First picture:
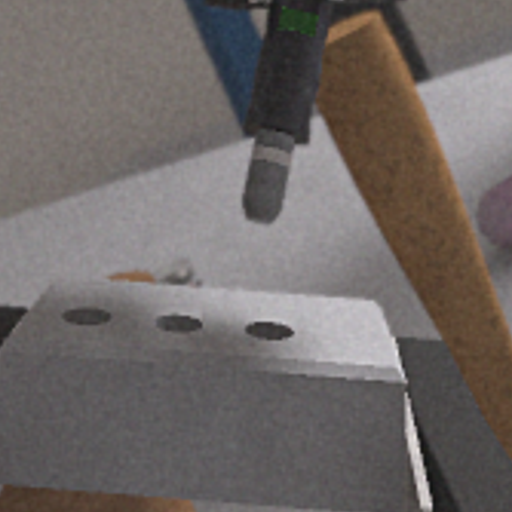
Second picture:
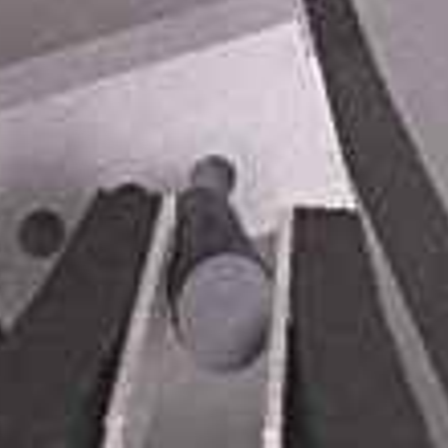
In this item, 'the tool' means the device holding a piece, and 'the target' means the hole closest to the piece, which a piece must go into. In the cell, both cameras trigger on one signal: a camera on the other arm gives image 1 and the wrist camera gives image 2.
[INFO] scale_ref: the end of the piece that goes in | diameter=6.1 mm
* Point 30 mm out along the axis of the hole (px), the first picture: [284, 103]
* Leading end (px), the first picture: [258, 221]
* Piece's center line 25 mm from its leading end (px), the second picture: [205, 254]
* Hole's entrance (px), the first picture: [269, 330]
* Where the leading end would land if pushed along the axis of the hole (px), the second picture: [191, 165]
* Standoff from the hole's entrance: 13.1 mm

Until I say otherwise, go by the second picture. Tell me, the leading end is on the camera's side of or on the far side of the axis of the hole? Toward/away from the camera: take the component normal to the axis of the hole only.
Camera's side

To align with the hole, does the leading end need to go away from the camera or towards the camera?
Away
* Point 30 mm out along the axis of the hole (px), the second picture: [220, 315]
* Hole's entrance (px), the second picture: [213, 179]
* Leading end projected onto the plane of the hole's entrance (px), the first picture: [251, 321]
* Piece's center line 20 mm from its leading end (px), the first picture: [285, 84]

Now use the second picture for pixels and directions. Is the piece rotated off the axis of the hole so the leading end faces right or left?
Left

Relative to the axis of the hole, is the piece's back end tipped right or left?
Right
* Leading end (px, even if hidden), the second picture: [192, 217]

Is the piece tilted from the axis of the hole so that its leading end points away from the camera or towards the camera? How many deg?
21 deg away

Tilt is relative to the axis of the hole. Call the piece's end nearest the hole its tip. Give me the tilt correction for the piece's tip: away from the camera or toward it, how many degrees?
Toward the camera, 21°

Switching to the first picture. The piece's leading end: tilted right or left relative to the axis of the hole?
Left

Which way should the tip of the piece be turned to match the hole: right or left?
Right
